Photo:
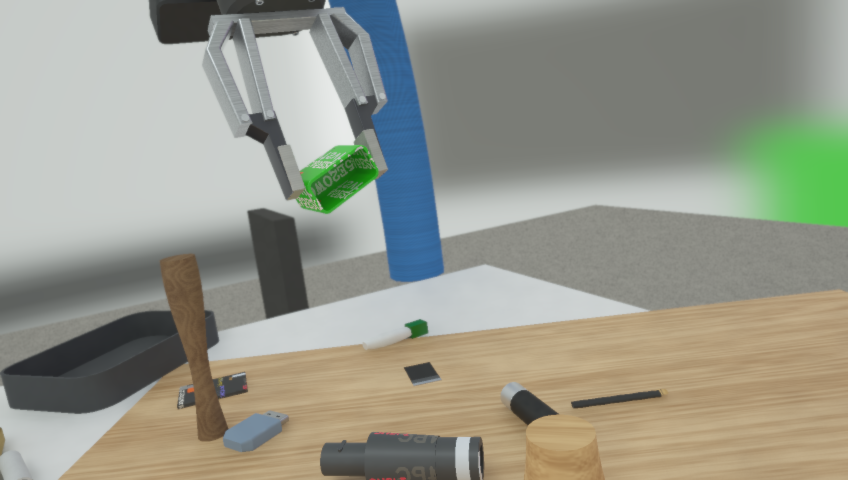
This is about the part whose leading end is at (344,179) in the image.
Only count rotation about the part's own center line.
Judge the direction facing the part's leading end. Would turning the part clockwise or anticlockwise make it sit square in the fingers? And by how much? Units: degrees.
21.6° clockwise

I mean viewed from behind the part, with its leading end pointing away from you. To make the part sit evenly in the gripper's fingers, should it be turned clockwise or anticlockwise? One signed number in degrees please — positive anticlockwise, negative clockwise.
21.6

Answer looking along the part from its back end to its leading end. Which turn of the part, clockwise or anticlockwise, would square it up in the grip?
anticlockwise

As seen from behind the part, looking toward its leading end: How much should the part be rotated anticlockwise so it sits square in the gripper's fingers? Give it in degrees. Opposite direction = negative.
21.6
